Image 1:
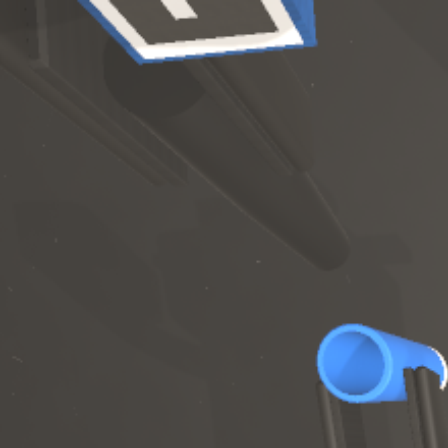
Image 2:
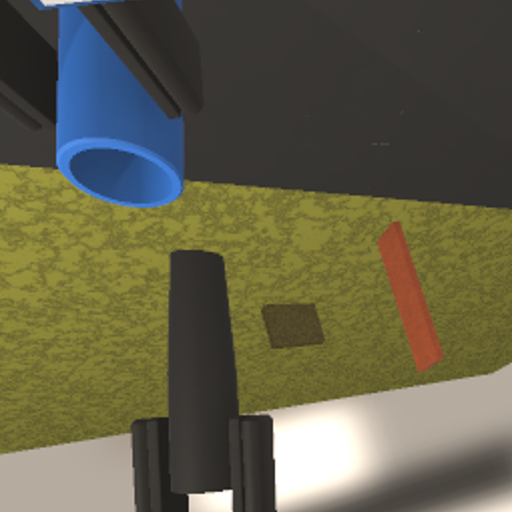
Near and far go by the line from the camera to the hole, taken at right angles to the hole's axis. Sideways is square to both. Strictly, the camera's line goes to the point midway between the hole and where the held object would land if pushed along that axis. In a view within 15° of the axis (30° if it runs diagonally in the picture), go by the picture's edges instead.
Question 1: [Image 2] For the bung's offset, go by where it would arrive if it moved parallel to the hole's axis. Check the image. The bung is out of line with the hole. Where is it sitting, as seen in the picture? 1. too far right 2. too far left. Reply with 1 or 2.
1

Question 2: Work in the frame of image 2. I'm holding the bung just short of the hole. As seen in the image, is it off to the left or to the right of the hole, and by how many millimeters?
To the right, 11 mm

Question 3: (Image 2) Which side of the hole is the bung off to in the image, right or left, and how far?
Right, 11 mm

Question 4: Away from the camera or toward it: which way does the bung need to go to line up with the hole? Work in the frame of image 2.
toward

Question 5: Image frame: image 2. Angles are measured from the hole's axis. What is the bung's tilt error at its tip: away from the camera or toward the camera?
The tip is off by 11° toward the camera.

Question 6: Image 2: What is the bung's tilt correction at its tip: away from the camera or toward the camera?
The tip needs 11° away from the camera.

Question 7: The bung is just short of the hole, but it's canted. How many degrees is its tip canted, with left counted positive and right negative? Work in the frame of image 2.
+2°
